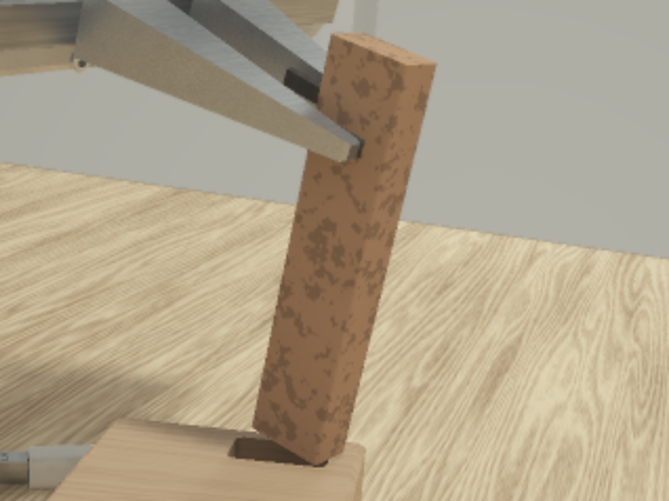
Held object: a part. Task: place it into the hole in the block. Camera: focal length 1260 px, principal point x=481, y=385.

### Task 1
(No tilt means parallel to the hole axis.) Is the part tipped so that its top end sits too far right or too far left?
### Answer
right

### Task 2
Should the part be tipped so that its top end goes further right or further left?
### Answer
left

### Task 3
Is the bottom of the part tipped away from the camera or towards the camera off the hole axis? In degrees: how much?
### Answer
Away, 9°

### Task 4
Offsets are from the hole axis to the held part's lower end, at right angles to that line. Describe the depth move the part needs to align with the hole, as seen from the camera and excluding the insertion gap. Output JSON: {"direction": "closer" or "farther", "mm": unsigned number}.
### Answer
{"direction": "closer", "mm": 2.9}

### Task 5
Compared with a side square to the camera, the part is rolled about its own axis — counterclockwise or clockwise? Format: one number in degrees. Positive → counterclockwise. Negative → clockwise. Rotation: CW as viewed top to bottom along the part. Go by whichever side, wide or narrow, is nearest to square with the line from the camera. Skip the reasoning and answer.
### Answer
-34

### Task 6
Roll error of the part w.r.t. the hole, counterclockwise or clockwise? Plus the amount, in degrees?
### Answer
Clockwise, 31°

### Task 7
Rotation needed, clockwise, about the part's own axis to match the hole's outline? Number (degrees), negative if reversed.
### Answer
-31

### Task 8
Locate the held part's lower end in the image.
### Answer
x=297, y=439

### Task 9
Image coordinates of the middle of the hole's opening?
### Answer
x=280, y=451

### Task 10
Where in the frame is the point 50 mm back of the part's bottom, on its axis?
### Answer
x=341, y=241

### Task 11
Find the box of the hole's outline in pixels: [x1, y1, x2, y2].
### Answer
[225, 436, 333, 468]

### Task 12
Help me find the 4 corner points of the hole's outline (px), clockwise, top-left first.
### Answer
x=237, y=436, x=333, y=446, x=326, y=468, x=225, y=457

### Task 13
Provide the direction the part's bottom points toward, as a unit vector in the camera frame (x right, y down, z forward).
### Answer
[-0.25, 0.87, 0.42]

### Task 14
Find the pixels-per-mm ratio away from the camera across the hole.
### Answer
1.6

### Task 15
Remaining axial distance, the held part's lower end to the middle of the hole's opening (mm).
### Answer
2.3 mm

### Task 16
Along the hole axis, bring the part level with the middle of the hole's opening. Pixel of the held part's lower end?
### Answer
x=296, y=448

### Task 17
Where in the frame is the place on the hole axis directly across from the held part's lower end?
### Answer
x=281, y=442
